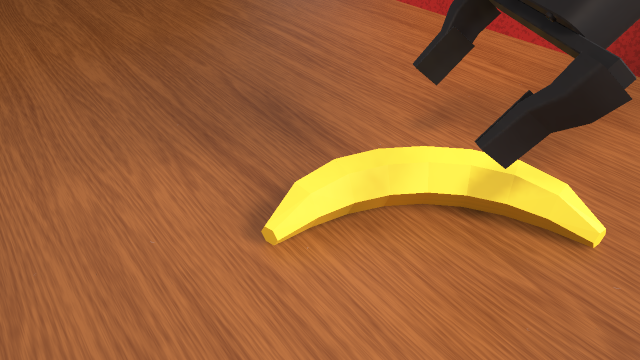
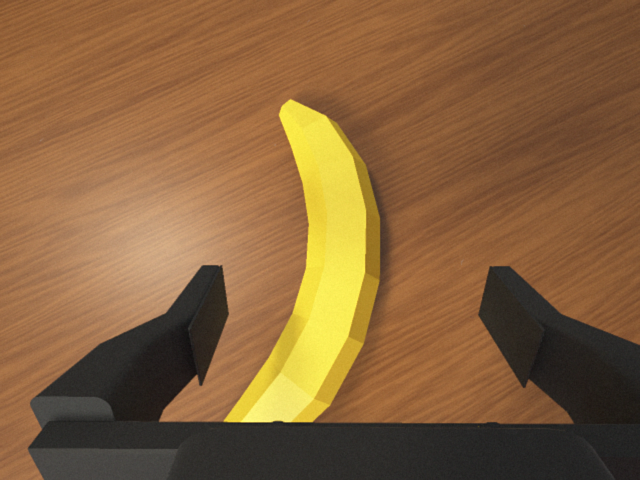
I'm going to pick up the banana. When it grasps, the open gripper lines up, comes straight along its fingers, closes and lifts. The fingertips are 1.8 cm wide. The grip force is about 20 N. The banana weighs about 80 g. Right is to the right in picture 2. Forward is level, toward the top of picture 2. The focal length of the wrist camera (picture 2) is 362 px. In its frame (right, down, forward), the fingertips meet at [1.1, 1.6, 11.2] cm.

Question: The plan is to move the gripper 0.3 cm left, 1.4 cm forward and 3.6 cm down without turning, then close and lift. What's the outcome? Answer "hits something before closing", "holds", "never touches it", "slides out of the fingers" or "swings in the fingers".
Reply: holds
